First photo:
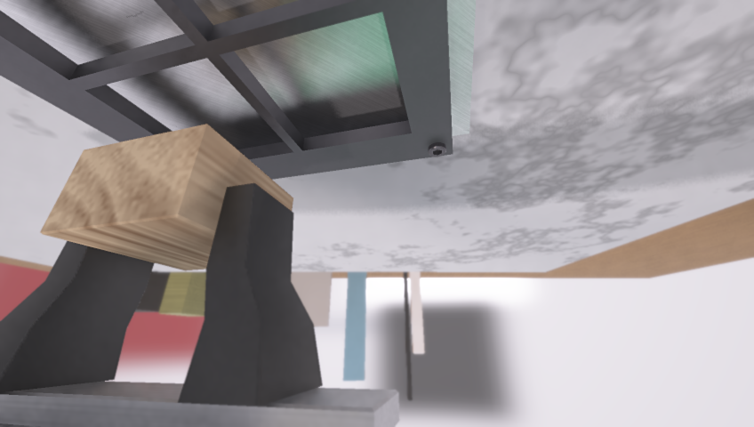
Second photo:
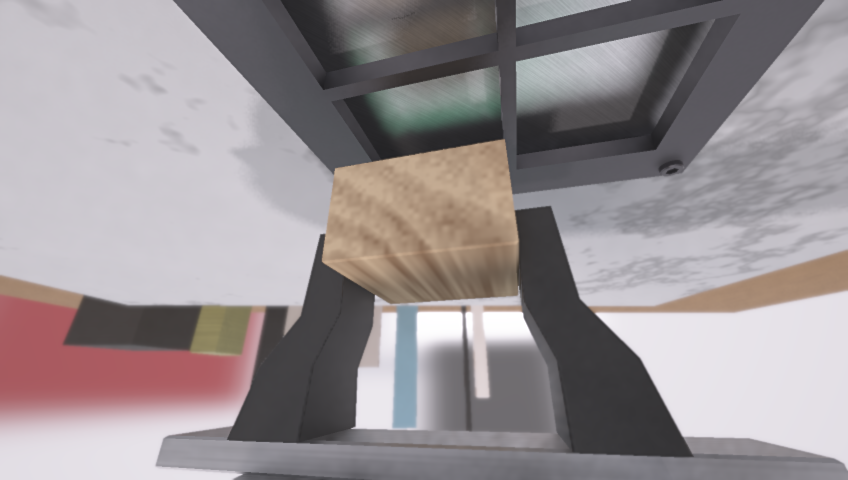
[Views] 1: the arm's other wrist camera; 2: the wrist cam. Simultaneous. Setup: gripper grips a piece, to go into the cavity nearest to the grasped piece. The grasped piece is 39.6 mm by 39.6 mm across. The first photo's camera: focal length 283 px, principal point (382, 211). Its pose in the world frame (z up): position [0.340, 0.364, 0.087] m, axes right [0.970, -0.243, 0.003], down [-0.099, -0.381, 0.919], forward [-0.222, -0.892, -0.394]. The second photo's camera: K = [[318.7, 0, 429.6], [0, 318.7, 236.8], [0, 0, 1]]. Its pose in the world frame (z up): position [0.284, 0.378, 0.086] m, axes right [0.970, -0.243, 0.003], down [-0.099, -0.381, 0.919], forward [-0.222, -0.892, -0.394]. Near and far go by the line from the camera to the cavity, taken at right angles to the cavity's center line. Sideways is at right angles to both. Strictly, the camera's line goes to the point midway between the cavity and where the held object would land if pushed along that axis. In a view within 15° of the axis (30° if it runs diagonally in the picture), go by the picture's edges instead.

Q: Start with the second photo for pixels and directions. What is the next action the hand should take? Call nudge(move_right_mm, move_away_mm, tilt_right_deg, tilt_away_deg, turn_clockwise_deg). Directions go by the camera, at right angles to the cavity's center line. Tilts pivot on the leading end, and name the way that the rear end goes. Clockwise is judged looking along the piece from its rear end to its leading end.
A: nudge(-1.0, -4.8, 0, 2, 0)
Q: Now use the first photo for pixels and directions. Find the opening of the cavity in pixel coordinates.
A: (204, 125)
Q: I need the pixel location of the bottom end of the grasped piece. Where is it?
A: (204, 176)
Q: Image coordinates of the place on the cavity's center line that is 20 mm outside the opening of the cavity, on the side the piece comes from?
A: (188, 180)
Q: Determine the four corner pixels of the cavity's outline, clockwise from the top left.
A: (84, 90), (207, 58), (293, 152), (203, 166)
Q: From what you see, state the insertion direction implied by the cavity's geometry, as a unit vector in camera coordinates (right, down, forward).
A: [0.00, -0.92, 0.39]
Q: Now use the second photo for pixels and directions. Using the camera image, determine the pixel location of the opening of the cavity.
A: (431, 141)
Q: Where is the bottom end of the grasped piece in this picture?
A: (435, 198)
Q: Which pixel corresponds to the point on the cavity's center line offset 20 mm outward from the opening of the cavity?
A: (431, 202)
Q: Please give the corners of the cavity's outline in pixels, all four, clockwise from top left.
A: (331, 101), (499, 65), (505, 171), (389, 187)
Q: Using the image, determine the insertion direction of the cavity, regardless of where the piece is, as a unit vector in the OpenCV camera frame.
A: [0.00, -0.92, 0.39]
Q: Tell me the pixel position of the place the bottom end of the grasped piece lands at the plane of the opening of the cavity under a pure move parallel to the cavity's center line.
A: (434, 152)
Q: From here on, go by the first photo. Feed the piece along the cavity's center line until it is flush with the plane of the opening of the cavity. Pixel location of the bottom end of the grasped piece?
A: (215, 135)
